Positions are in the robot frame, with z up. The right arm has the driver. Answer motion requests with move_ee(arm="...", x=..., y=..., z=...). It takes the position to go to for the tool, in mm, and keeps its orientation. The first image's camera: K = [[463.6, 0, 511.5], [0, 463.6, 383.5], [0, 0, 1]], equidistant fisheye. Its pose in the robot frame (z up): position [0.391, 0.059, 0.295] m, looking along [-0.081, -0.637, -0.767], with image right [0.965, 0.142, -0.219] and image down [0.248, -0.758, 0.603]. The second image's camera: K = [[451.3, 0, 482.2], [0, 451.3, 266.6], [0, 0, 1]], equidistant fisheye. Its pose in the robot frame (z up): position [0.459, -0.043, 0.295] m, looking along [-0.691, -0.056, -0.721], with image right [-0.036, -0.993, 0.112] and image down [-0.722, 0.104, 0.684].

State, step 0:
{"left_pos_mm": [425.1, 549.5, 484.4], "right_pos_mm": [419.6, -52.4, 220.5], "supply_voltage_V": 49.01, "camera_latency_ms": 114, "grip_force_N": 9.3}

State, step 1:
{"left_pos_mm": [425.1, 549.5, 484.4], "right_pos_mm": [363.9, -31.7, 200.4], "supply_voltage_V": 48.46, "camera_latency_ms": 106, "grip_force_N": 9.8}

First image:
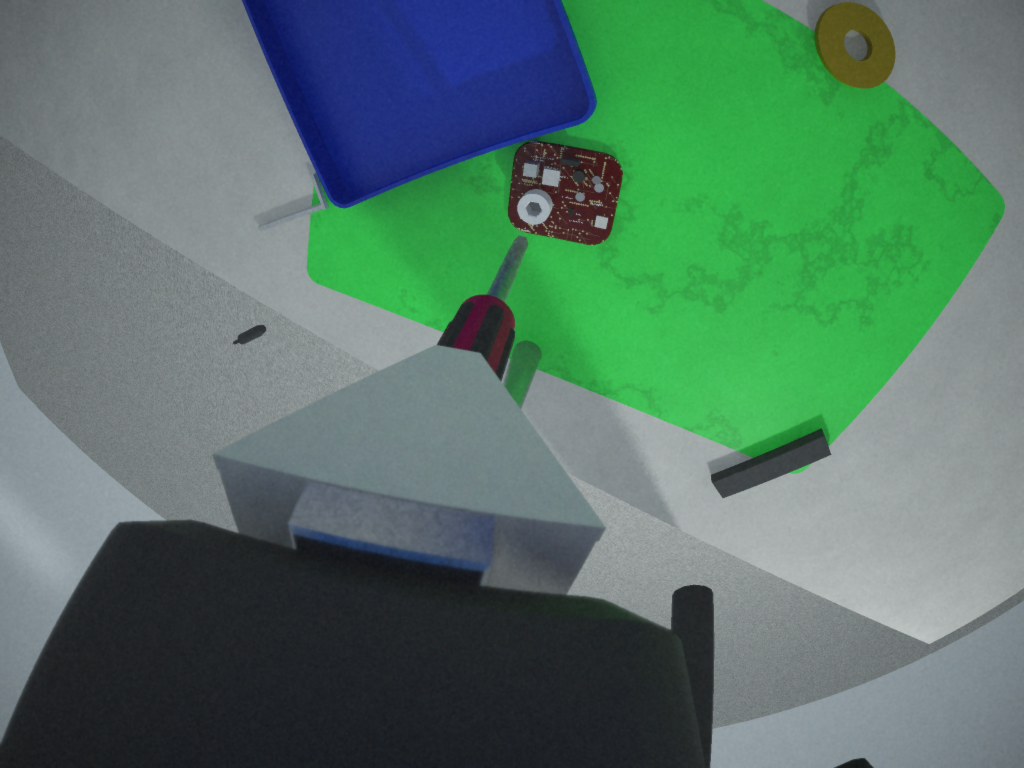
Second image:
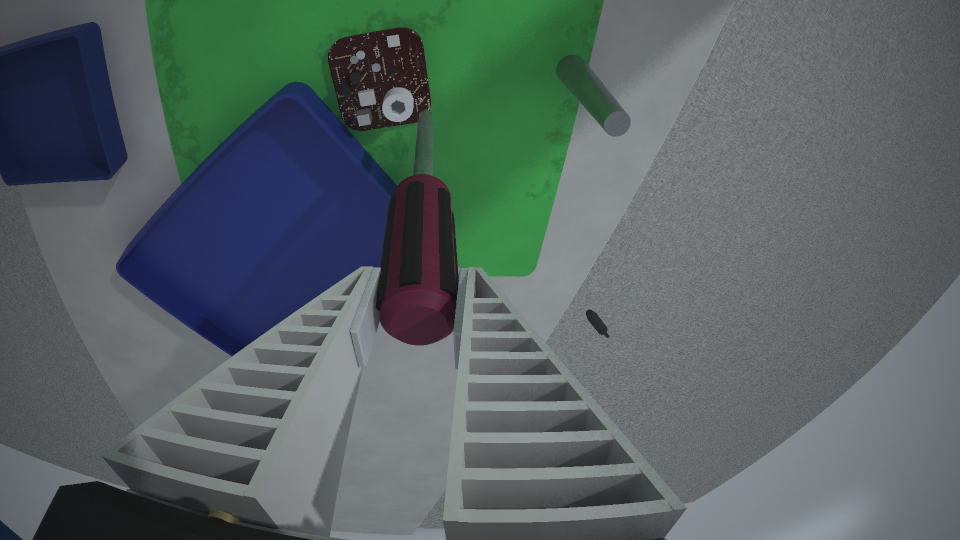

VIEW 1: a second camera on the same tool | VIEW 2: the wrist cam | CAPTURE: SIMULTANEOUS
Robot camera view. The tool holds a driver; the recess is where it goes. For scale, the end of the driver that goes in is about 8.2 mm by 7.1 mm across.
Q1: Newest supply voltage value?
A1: 48.46 V
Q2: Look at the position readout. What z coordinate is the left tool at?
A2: 484.4 mm
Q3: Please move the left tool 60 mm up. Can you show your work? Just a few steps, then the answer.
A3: Now at [425.1, 549.5, 484.4]
Move by [0.0, 0.0, 60.0]
x: 425.1 + 0.0 = 425.1
y: 549.5 + 0.0 = 549.5
z: 484.4 + 60.0 = 544.4
=> move_ee(arm="left", x=425.1, y=549.5, z=544.4)
